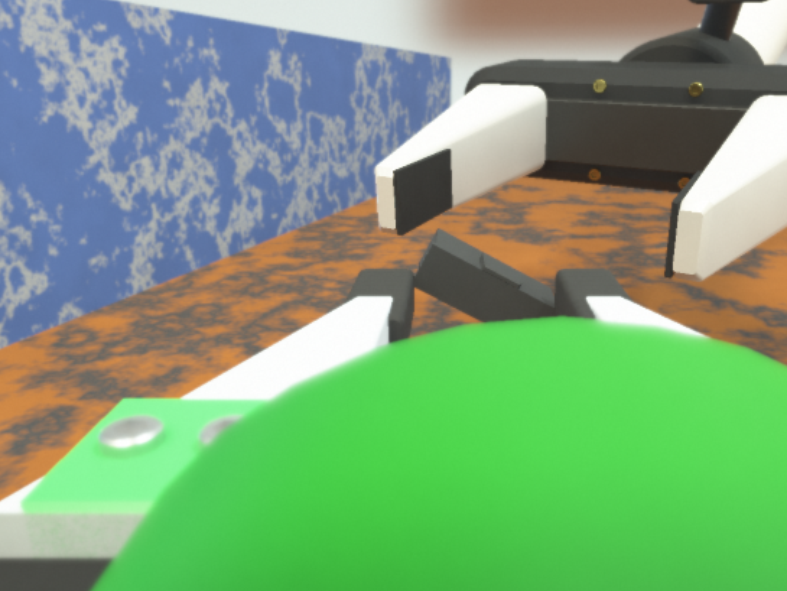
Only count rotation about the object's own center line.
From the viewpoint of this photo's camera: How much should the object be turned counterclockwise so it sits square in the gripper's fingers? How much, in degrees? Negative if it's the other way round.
29
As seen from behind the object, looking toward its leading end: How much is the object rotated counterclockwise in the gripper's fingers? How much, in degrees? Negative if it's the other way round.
-29
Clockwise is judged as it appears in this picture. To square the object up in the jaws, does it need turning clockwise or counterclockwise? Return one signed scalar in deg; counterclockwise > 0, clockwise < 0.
29
